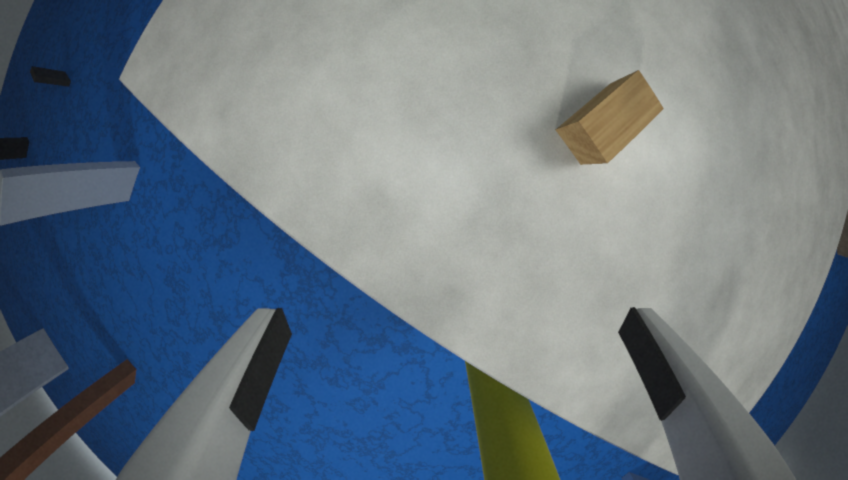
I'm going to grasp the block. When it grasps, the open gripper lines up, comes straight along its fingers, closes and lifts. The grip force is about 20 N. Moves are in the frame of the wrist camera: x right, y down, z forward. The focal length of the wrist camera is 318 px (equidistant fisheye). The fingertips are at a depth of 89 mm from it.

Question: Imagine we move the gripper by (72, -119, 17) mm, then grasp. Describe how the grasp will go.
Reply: The fingers miss it, and close on air.

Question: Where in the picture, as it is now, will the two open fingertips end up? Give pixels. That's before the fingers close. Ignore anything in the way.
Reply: (496, 14) and (690, 61)

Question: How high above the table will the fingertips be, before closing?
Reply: 32 mm

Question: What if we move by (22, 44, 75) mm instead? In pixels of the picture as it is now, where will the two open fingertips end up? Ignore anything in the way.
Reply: (386, 364) and (573, 359)

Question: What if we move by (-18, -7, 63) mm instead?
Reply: (304, 275) and (520, 278)

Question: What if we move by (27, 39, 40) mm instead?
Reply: (390, 384) and (613, 371)

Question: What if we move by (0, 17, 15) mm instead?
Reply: (308, 355) and (596, 353)

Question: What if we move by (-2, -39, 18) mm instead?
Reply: (300, 202) and (594, 206)

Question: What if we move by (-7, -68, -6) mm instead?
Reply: (266, 102) and (610, 107)
